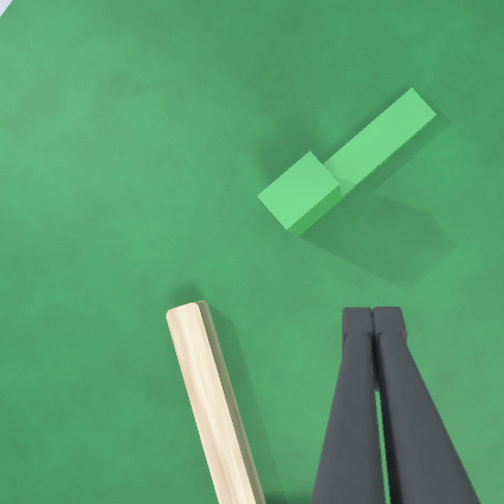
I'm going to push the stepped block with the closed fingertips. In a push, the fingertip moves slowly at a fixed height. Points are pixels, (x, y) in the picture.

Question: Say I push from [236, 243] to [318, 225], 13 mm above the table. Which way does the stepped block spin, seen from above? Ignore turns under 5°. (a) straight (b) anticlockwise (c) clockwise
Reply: b
